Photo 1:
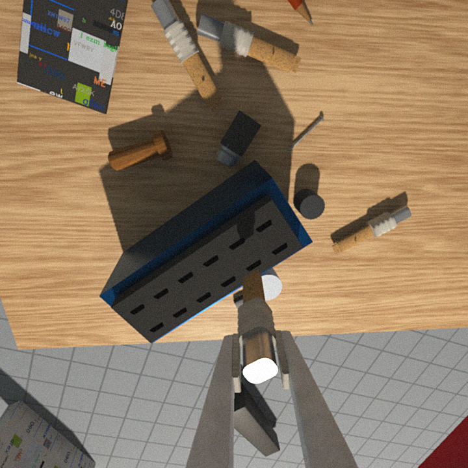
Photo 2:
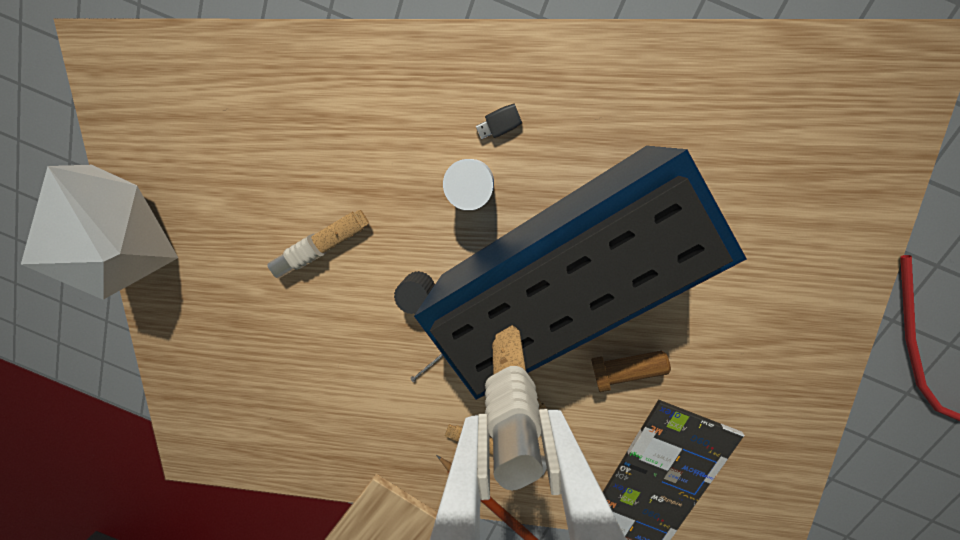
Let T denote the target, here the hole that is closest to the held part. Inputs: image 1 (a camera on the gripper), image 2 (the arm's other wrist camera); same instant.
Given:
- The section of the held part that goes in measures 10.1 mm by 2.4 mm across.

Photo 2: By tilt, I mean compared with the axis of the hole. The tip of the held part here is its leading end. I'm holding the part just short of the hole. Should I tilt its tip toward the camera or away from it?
Away from the camera.

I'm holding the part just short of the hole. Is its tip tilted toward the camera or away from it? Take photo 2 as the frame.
Toward the camera.

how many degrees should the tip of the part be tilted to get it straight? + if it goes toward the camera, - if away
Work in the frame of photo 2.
-2°

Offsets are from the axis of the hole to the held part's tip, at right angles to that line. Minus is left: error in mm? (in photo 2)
5 mm

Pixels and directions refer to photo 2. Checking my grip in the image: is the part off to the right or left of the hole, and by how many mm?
Right, 5 mm

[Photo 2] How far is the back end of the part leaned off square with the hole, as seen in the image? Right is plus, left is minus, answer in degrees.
7°

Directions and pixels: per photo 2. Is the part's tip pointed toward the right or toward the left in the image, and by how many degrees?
Toward the left, 7°

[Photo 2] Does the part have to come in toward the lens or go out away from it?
in

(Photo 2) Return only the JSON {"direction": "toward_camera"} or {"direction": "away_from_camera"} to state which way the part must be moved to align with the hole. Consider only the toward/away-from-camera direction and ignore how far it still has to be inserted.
{"direction": "toward_camera"}
